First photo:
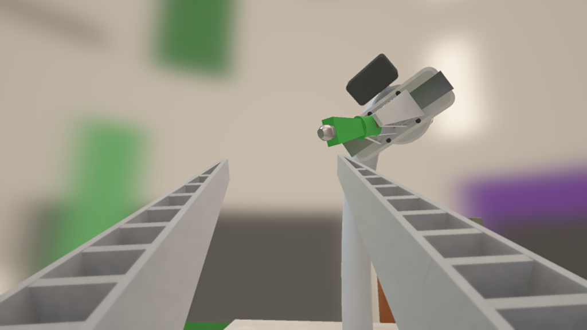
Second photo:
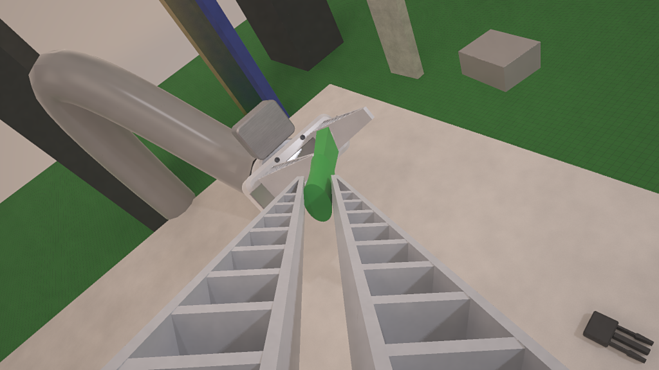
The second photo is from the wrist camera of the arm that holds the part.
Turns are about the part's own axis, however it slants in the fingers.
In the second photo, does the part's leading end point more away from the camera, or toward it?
Away

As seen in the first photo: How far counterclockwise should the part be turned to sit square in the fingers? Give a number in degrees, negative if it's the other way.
21

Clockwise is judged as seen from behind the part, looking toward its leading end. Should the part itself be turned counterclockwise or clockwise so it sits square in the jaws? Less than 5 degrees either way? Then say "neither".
Clockwise
